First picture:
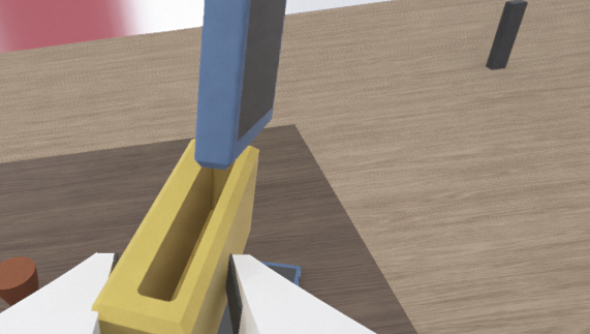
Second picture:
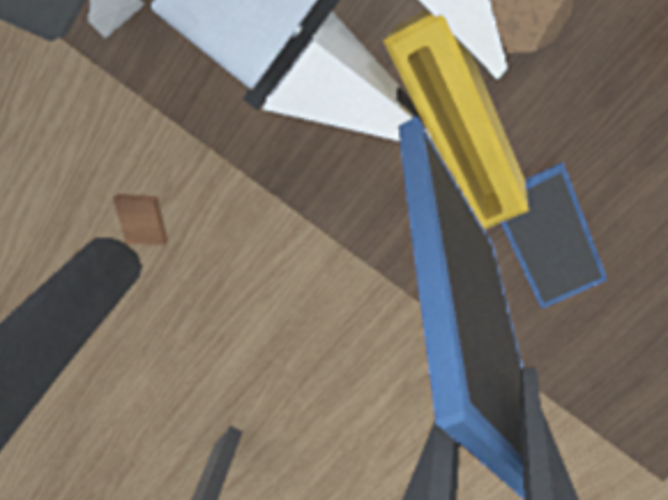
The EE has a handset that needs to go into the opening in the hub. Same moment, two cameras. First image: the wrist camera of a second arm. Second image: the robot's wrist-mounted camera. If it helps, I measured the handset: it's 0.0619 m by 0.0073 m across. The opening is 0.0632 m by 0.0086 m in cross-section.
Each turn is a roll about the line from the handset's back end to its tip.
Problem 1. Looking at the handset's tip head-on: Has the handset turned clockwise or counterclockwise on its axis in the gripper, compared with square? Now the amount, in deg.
clockwise, 23°
